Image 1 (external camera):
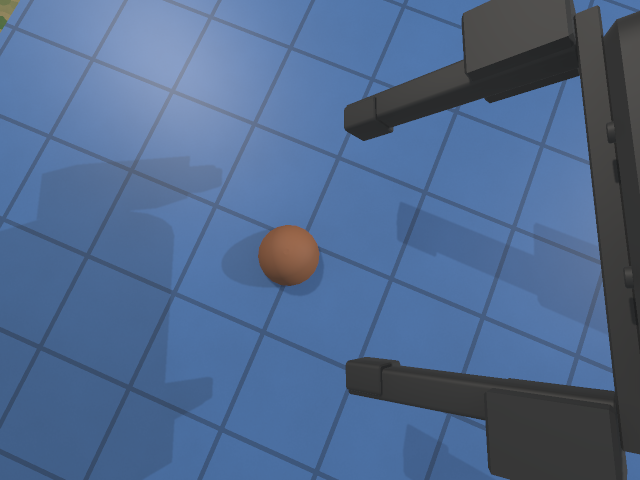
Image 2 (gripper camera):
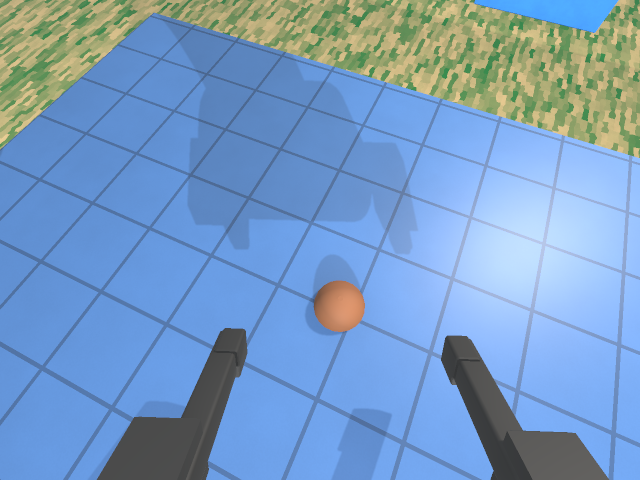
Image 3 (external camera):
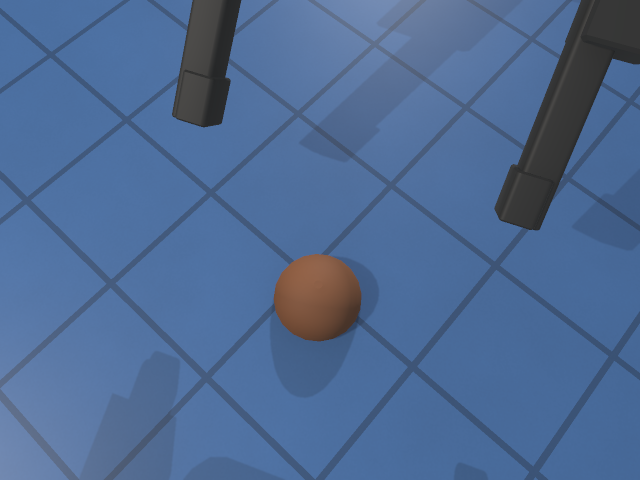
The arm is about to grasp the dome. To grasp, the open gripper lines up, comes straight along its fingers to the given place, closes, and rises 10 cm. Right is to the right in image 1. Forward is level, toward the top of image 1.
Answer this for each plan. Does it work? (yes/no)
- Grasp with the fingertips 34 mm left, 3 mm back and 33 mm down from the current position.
yes
